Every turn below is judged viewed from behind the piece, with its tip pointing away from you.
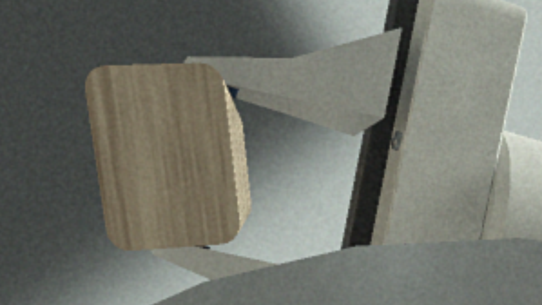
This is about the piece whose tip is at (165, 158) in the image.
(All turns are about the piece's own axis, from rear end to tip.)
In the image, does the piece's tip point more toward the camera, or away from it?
toward
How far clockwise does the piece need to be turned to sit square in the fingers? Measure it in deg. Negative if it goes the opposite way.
-17
